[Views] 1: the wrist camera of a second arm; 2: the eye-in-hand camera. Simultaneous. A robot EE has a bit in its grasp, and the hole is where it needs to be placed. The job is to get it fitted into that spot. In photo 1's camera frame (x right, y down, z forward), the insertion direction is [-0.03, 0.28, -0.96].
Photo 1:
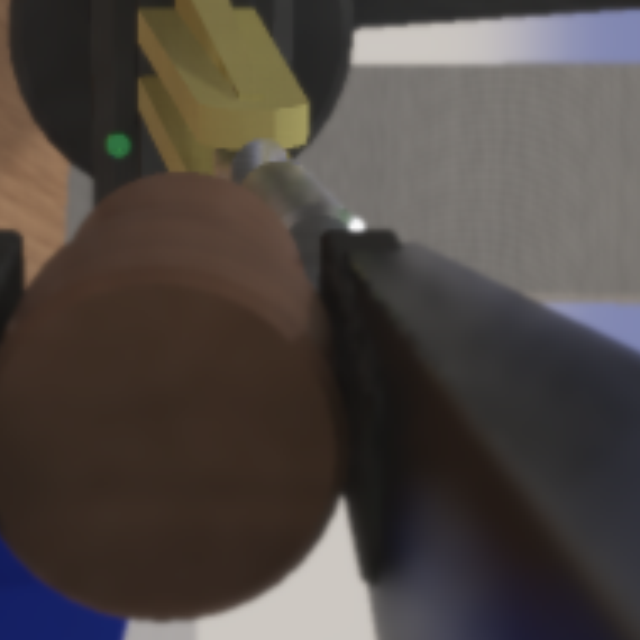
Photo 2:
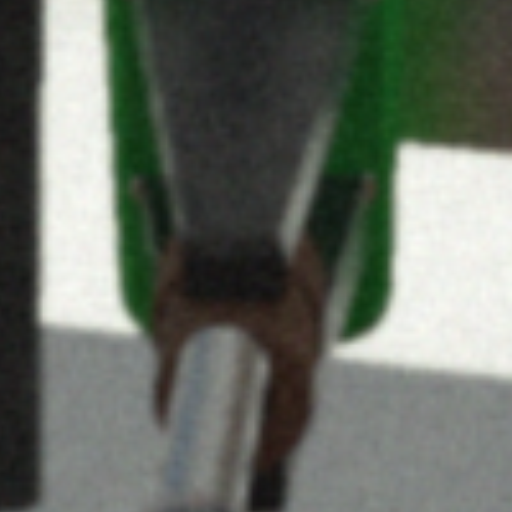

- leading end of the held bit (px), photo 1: [319, 257]

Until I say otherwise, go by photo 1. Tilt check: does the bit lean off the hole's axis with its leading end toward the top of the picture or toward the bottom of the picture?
up

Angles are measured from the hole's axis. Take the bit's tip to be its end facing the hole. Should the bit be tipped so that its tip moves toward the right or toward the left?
Its tip should move toward the left.
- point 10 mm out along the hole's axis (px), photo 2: [231, 439]
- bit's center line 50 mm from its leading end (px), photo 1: [265, 185]
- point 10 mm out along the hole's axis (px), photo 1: [187, 261]
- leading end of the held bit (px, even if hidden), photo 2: [224, 361]
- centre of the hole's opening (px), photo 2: [233, 402]
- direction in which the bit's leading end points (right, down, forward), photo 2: [0.07, -0.64, 0.77]
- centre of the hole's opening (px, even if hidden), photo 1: [183, 291]
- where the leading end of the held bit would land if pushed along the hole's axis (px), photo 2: [228, 312]
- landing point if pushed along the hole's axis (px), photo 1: [325, 297]
